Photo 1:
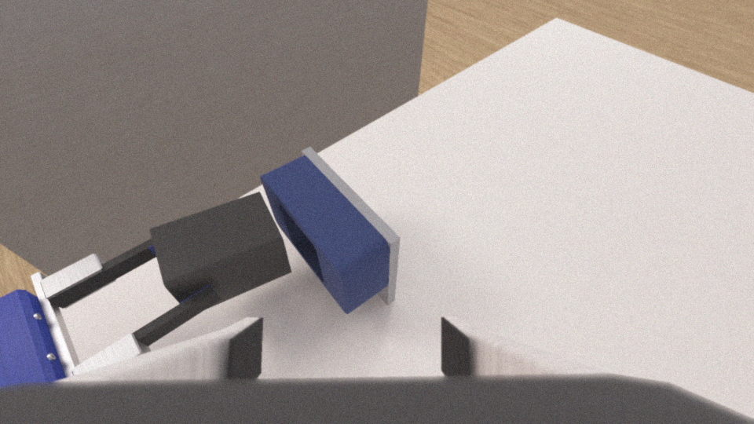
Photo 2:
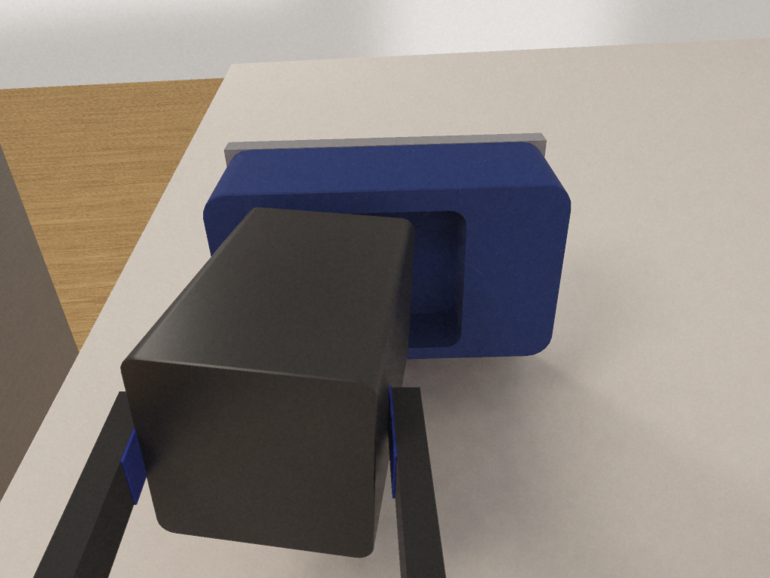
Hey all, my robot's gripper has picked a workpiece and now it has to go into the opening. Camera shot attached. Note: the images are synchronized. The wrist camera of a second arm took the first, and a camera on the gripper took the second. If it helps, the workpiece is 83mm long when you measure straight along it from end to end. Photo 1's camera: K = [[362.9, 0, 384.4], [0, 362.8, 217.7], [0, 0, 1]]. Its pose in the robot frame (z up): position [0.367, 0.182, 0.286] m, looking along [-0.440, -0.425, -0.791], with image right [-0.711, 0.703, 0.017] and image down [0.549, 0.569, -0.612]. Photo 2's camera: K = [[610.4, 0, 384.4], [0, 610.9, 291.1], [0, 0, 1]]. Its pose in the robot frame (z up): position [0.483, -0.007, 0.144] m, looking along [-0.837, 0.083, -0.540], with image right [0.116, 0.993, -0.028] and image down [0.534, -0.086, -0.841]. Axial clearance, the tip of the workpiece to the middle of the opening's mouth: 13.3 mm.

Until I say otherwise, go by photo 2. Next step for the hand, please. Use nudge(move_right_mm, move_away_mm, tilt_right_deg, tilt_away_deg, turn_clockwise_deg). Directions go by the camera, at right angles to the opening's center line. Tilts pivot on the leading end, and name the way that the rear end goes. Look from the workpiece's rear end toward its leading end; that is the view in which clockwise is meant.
nudge(18.7, 6.7, 8, 2, -3)

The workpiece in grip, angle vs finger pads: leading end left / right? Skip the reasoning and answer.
Right
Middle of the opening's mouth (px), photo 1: (302, 244)
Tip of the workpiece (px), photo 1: (276, 232)
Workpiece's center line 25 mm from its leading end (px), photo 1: (246, 244)
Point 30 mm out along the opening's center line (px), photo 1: (270, 262)
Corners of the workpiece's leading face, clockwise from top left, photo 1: (258, 189), (283, 239), (292, 274), (270, 227)
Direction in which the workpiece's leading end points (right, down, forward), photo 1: [0.86, -0.36, 0.36]
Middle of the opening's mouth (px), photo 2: (383, 285)
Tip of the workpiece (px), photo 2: (331, 286)
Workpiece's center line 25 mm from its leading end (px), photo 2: (314, 326)
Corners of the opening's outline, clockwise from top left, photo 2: (295, 215), (467, 210), (460, 346), (311, 350)
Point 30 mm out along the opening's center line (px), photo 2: (384, 334)
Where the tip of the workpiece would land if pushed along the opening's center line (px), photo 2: (333, 267)
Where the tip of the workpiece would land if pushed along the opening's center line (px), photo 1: (289, 225)
